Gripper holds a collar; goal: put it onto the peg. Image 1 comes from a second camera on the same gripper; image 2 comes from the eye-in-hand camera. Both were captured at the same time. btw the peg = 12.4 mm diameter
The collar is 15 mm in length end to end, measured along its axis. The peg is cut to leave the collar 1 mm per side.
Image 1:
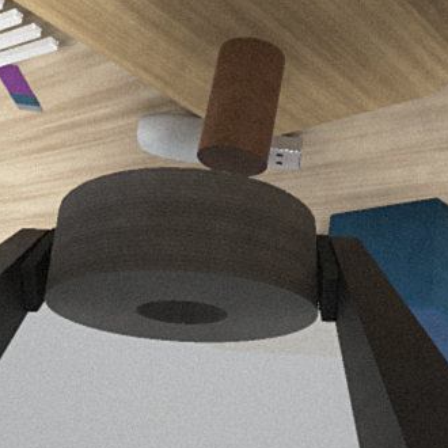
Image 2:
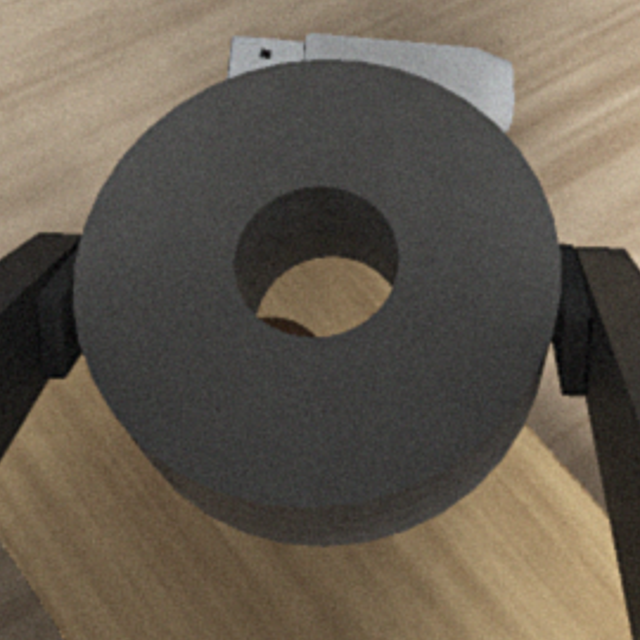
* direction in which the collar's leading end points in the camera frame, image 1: [0.04, -0.90, 0.44]
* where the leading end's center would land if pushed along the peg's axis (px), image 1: [202, 157]
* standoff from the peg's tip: 12.4 mm
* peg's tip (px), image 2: [271, 369]
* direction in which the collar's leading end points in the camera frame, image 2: [0.04, 0.51, 0.86]
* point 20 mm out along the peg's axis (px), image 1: [210, 272]
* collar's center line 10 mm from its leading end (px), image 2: [320, 282]
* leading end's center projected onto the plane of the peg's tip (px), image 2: [320, 372]
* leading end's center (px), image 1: [187, 224]

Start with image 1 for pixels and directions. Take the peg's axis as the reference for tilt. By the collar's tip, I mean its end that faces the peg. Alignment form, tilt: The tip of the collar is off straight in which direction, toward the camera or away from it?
The tip is off straight by 4° away from the camera.

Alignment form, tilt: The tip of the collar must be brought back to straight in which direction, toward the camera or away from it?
The tip must be brought back 4° toward the camera.
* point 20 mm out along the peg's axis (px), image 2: [278, 286]
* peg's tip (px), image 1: [231, 161]
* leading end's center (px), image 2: [329, 323]

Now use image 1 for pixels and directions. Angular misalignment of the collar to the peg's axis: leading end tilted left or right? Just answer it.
left

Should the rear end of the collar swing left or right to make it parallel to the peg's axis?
left
